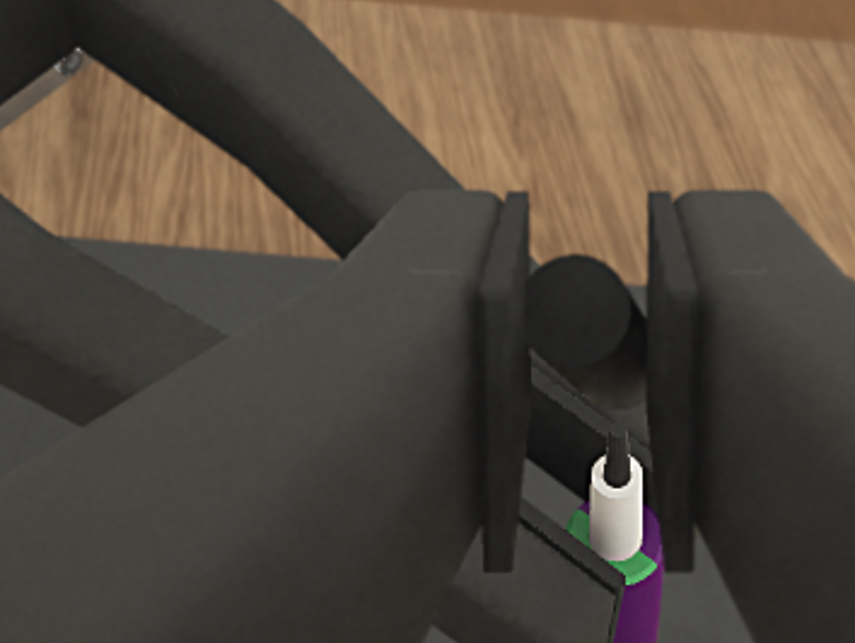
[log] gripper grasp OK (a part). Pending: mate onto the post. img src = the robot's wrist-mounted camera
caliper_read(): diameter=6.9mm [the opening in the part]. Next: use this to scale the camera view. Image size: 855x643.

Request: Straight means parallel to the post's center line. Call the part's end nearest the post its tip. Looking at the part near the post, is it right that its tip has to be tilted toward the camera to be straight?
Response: Yes
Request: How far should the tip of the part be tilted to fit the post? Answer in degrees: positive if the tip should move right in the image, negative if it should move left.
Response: -7°
